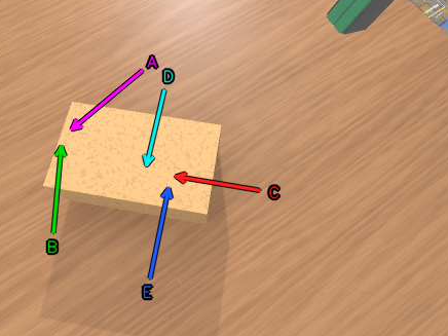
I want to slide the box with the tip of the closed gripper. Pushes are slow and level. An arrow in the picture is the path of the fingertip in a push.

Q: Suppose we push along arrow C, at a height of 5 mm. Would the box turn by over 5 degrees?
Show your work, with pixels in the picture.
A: The push goes from [259, 190] to [176, 176].
In the picture, it goes mostly left.
The center of mass is at [141, 164]. Projected to the push's height, it's at [145, 171].
The push's line passes through the center of mass.
Pushing left, through the center of mass, slides it with almost no turn.
Answer: No.
